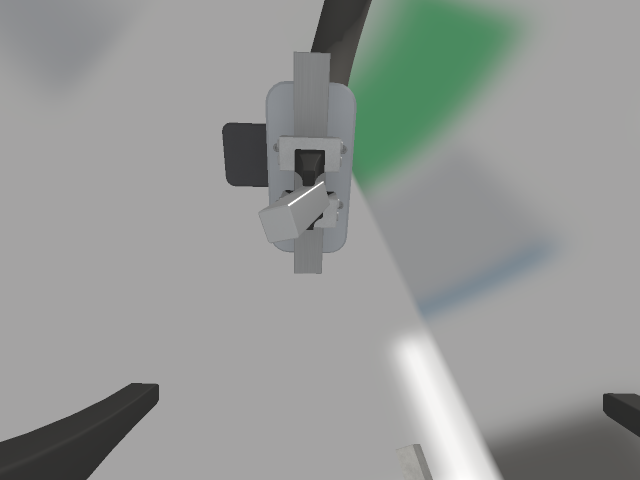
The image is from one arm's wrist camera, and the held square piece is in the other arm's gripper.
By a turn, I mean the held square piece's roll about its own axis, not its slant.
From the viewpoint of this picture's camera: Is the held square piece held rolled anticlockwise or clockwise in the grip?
anticlockwise
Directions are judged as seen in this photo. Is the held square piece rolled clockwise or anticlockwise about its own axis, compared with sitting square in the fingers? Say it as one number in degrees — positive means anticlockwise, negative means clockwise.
19
